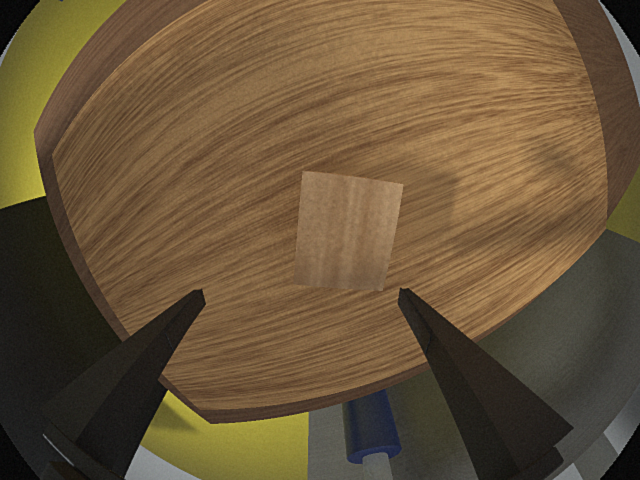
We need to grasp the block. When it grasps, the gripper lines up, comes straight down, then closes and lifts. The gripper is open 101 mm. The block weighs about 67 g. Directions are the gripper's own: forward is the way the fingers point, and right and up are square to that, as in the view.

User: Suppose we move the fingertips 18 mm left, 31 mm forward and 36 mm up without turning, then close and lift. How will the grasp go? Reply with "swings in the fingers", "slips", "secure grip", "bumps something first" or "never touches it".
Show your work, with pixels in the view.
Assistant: Open fingertips: [191, 219] and [357, 214]
Their height above the table: 19 mm
Way in: a finger hits the block at [369, 237].
Answer: bumps something first
